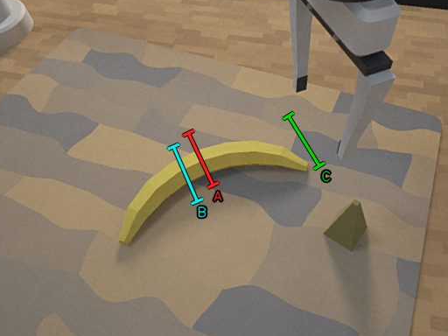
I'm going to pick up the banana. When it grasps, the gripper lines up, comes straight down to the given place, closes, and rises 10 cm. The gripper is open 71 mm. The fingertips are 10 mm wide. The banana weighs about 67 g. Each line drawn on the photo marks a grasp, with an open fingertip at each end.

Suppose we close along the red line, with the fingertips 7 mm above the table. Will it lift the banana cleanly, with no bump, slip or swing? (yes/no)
yes
